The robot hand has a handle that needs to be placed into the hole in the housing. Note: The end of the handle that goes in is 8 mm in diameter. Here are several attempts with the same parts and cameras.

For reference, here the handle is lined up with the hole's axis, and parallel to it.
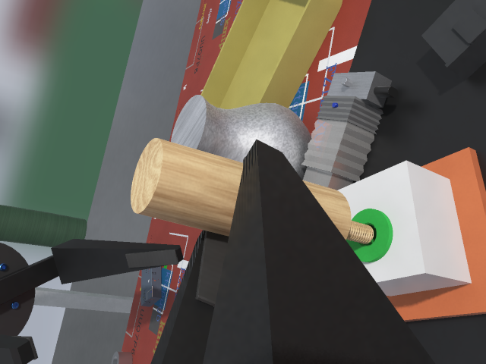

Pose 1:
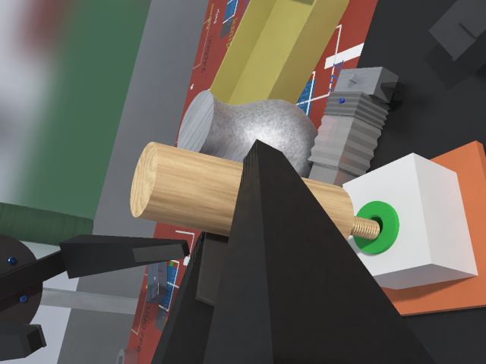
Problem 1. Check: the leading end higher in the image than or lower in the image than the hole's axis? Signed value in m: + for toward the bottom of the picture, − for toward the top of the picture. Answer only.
0.0014
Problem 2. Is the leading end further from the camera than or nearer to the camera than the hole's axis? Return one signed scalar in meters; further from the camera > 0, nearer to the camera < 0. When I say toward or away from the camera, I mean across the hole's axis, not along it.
-0.0021
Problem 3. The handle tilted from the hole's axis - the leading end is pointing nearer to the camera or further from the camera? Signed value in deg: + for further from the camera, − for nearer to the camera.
-1
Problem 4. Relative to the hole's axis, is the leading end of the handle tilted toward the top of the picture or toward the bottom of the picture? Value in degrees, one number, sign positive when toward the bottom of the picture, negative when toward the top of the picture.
-3
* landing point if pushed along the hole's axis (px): x=375, y=231
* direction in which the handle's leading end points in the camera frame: [0.85, 0.21, 0.48]

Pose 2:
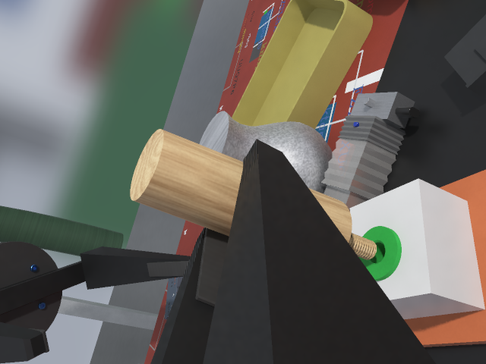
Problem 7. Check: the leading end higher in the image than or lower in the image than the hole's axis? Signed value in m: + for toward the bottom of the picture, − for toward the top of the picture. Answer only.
0.0001
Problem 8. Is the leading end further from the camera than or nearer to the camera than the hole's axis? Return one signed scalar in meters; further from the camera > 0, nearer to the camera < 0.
-0.0001
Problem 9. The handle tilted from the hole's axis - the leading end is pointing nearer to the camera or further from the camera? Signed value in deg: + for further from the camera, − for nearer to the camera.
2
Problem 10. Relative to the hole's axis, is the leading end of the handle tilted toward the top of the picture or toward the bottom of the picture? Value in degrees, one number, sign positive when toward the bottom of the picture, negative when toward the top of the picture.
2
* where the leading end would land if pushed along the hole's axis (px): x=375, y=252
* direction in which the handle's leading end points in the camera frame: [0.82, 0.34, 0.45]

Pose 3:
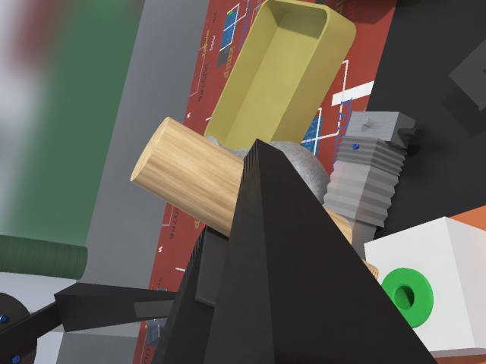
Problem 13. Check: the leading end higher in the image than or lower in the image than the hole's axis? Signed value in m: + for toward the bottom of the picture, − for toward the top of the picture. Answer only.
-0.0054
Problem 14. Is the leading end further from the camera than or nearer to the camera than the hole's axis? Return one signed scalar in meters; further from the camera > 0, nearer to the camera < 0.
0.0078
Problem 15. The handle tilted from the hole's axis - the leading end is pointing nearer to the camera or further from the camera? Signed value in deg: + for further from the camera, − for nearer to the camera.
-8
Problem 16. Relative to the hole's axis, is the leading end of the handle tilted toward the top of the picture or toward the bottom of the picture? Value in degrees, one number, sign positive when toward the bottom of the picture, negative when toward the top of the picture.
15
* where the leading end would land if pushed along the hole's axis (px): x=387, y=279
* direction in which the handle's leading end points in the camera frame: [0.81, 0.48, 0.34]

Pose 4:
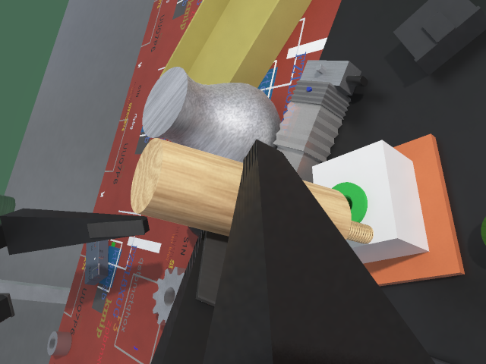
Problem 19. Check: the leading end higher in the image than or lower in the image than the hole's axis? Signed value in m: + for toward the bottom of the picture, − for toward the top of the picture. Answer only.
0.0075
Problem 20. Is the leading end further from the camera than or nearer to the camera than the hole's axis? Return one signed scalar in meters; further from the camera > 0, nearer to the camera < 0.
-0.0187
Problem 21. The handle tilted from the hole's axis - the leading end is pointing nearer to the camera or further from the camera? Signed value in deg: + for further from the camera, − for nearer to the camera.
-9
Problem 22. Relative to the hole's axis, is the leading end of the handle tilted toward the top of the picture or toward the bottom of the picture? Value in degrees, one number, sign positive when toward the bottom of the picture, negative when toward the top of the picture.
-5
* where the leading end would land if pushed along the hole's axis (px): x=370, y=236
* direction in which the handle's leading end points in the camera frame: [0.82, 0.25, 0.52]

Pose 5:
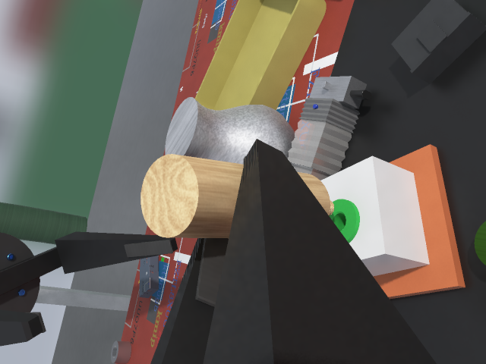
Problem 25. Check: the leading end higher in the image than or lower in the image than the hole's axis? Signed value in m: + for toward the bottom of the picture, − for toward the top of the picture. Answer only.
-0.0048
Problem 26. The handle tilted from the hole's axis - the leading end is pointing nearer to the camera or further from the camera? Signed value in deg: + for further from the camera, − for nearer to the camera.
22
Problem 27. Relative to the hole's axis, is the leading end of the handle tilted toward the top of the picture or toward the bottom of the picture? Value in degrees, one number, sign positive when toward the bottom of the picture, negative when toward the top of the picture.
-6
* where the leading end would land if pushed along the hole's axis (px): x=339, y=211
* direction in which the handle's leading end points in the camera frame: [0.61, 0.08, 0.79]
